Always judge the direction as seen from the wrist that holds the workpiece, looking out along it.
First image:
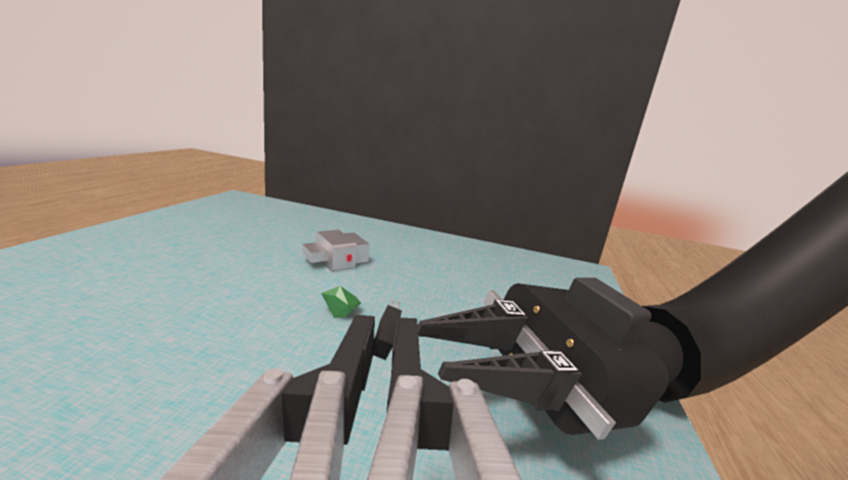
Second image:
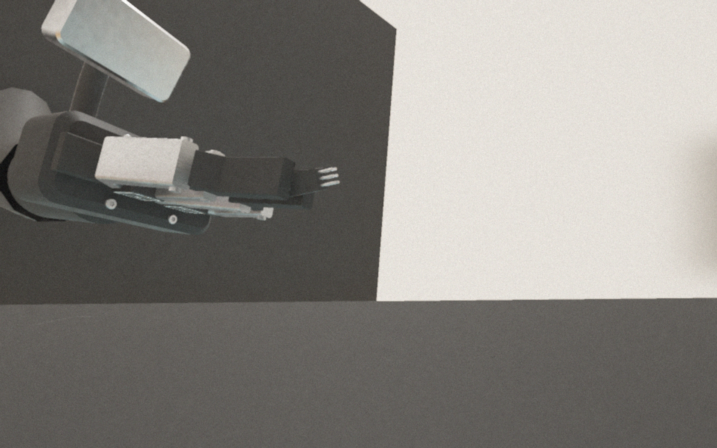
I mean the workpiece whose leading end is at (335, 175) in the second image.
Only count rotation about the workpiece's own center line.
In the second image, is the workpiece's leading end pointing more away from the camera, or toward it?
toward
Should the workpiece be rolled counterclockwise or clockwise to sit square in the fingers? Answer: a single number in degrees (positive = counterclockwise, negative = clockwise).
21
